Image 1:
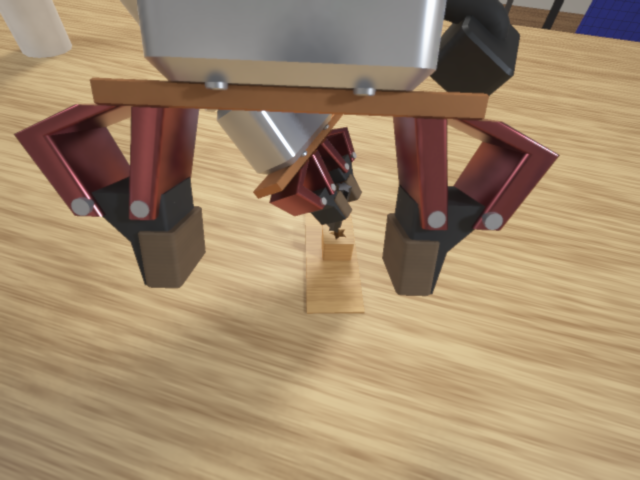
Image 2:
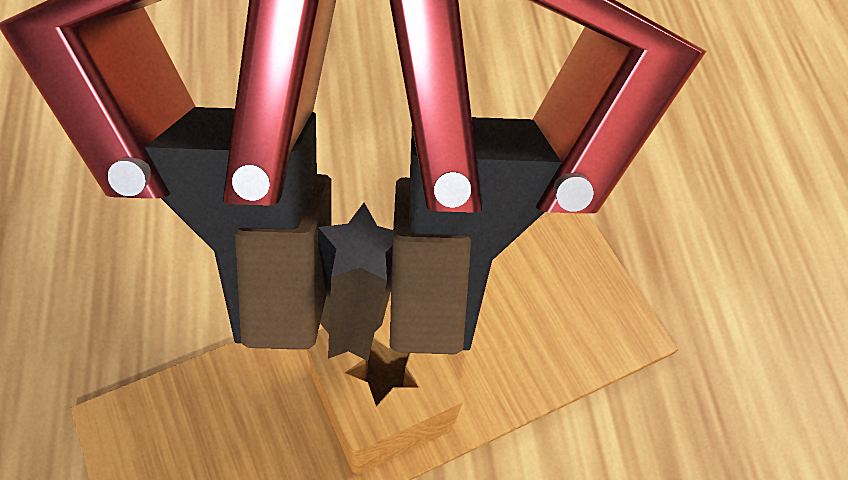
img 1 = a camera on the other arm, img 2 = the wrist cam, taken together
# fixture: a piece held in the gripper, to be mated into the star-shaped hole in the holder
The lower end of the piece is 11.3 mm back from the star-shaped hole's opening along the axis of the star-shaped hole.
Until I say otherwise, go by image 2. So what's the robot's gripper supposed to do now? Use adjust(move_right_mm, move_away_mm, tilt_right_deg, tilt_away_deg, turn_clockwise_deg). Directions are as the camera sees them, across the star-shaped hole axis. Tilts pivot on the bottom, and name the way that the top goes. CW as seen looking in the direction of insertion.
adjust(6.4, -2.7, -3, 5, -27)
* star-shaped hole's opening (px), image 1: [338, 233]
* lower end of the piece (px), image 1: [333, 227]
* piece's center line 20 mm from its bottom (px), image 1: [338, 209]
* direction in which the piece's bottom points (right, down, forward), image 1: [-0.15, 0.68, 0.72]
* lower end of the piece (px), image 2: [349, 333]
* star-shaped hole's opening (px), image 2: [384, 368]
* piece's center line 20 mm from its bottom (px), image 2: [354, 297]
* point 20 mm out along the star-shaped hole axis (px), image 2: [386, 329]
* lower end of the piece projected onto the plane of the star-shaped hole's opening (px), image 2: [350, 354]
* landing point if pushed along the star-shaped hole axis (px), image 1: [332, 237]
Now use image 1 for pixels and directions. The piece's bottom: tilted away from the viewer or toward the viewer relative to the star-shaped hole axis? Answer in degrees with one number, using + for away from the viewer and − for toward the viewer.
-2
